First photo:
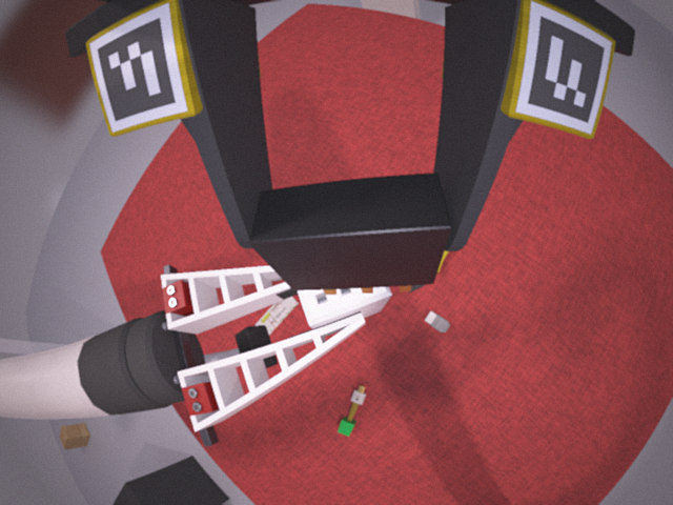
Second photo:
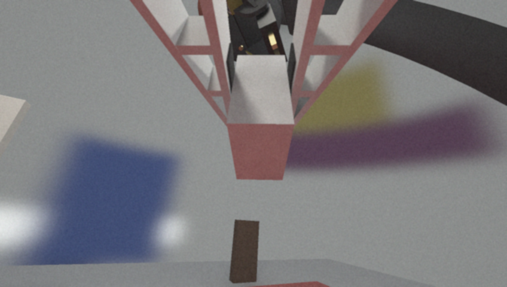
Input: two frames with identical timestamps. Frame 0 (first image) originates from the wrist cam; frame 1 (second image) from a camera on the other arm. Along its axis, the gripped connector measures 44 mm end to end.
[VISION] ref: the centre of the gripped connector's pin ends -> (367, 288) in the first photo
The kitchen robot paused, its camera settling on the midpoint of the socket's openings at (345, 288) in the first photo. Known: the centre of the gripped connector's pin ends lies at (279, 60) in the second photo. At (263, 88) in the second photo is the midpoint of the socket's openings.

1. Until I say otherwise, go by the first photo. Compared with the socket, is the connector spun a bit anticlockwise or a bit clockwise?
clockwise

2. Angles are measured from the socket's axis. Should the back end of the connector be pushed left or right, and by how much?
Right, 9.3°

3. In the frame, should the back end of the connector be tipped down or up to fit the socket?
down

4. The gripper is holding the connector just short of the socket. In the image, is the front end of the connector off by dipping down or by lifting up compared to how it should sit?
down

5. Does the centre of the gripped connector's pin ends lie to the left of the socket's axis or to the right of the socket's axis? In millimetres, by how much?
7.5 mm right

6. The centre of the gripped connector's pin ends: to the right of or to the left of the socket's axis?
Right

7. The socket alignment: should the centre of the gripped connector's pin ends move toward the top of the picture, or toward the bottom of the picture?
Up
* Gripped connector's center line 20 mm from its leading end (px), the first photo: (360, 261)
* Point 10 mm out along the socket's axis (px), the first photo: (345, 283)
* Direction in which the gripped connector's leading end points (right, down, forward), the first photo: [0.20, 0.46, 0.87]
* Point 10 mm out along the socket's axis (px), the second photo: (263, 79)
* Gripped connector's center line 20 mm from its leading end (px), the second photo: (274, 44)
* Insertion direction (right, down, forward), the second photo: [-0.03, 0.78, -0.63]
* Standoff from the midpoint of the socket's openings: 39.9 mm
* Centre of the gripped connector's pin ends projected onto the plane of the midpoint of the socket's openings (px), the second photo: (282, 93)
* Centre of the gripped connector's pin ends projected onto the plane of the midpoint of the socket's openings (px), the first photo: (361, 309)

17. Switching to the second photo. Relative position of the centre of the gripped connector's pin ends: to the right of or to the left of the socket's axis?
Right
